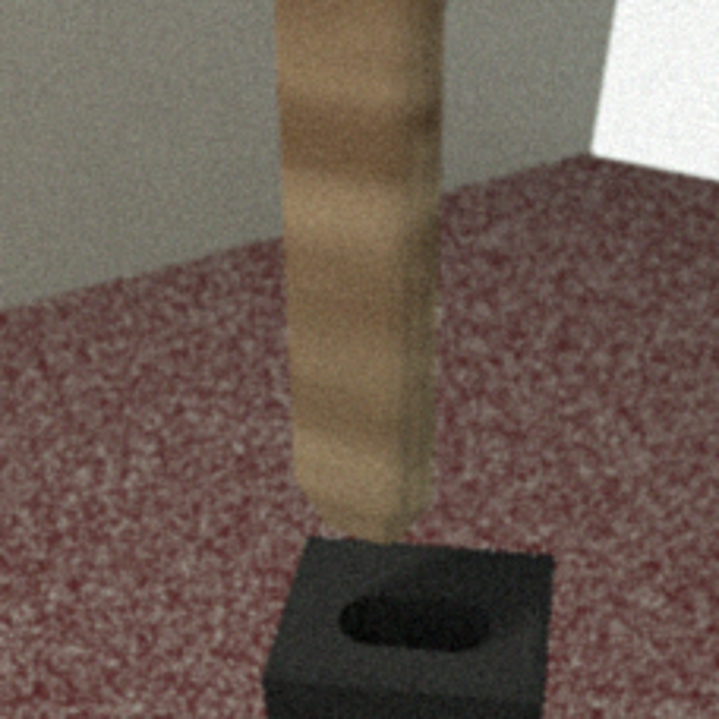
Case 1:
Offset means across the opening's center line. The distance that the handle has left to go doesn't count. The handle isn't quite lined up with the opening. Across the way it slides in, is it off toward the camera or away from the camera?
toward
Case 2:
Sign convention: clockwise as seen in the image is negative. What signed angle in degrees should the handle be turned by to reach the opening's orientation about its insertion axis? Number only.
26
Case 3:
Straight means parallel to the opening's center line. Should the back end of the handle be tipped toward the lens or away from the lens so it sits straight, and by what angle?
Toward the lens, 12°
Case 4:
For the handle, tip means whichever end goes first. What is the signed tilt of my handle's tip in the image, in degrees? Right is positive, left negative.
-3°
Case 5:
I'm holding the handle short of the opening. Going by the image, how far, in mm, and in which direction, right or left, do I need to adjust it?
4.2 mm, right
